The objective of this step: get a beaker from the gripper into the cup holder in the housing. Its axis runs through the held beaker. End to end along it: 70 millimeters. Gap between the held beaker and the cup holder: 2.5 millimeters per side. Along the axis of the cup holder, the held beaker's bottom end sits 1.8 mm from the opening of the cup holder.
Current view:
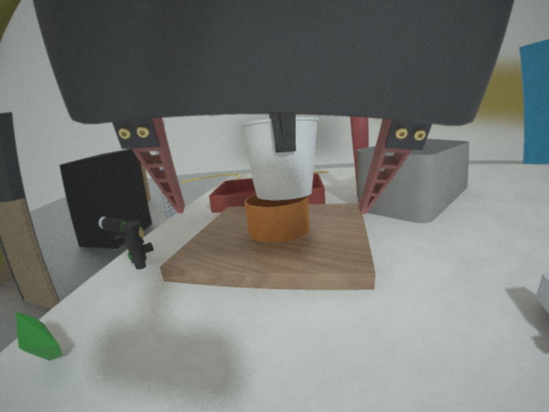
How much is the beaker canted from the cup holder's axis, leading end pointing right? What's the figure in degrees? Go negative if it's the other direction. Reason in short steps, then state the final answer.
Leading end at (284, 194)
30 mm back along its center line: (281, 163)
If it were straight, that would be at (281, 163)
The difference has a component of 0.4 px right
At about 1.06 px/mm, that's 0.4 / 1.06 = 0.4 mm
Its upper end leans asin(0.4 / 30) = 1° that way, so its leading end points left
Final answer: -1
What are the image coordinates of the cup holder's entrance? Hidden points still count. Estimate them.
(275, 197)
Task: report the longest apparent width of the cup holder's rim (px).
60
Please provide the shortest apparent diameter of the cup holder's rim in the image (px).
16
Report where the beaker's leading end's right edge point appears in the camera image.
(311, 192)
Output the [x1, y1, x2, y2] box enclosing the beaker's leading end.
[257, 189, 311, 200]
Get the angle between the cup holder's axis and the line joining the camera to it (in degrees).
75
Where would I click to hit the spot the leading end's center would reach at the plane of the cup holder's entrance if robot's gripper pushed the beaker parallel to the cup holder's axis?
(284, 196)
